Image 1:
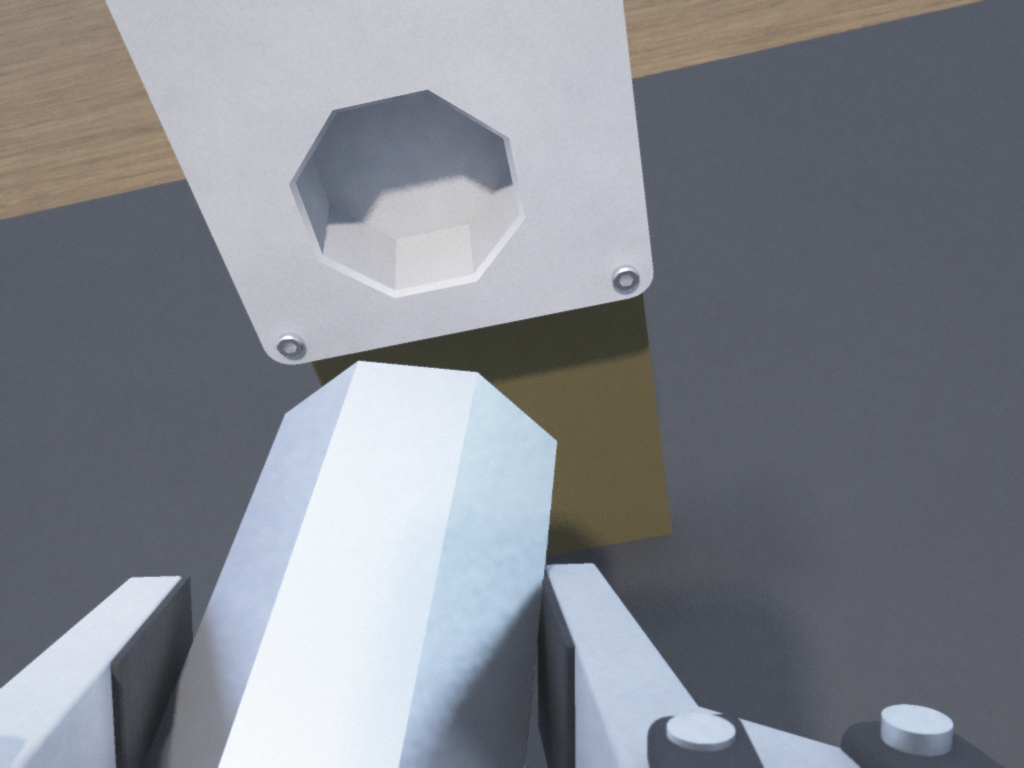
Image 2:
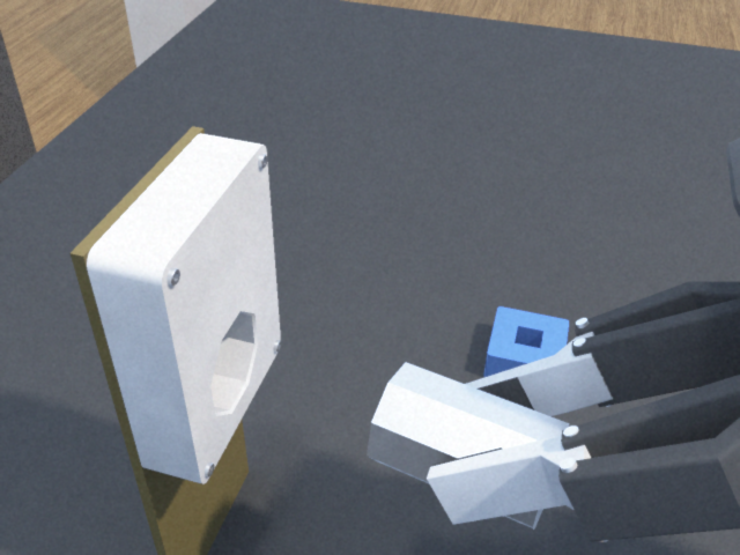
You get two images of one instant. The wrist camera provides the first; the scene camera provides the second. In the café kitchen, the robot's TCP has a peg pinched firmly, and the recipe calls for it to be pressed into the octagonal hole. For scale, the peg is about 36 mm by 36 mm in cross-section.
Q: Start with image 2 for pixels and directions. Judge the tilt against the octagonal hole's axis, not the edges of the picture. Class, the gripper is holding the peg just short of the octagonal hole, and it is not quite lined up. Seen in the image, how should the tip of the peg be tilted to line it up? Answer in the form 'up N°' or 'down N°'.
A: down 8°
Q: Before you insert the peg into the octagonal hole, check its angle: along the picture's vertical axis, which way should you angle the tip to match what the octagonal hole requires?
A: Down
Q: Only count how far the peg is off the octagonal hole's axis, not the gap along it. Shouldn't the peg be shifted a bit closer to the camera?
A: Yes
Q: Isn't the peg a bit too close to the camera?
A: No
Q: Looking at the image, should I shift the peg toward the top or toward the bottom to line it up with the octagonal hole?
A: Shift it toward the top of the image.
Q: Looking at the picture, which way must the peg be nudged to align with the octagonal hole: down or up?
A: Up
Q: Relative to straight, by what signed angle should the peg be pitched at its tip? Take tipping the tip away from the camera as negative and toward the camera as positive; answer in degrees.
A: +7°
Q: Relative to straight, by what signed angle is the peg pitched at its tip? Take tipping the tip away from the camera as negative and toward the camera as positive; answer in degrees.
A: -7°
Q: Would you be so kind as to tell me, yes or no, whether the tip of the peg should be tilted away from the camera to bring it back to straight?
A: No
